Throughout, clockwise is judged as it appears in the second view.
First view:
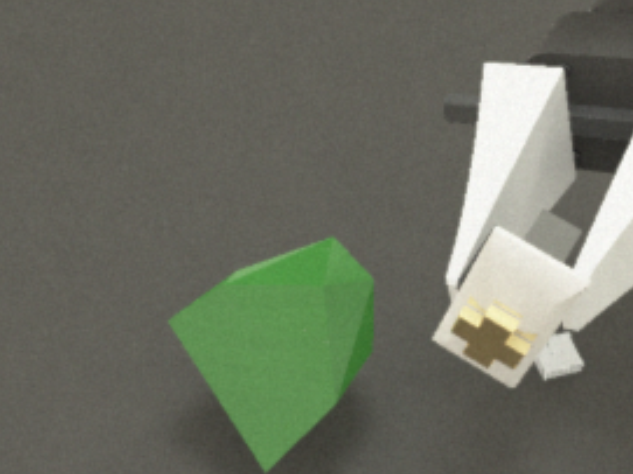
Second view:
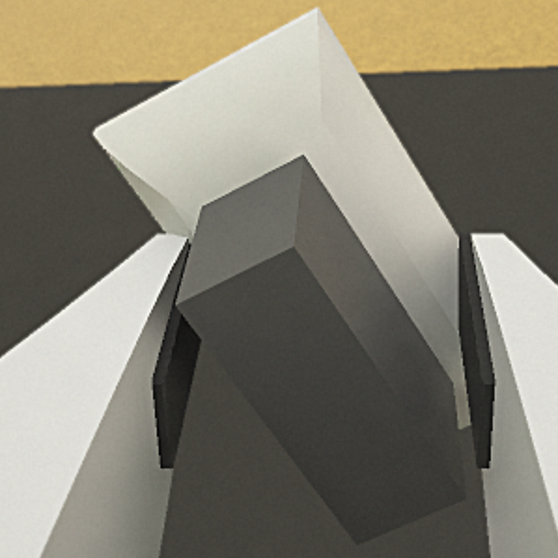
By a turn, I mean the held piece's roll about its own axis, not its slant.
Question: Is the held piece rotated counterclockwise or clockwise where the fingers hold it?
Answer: counterclockwise
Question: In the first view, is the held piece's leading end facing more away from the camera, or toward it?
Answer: toward
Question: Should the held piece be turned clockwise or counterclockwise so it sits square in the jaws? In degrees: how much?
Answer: 29° clockwise
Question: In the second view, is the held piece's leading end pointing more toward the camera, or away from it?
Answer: away
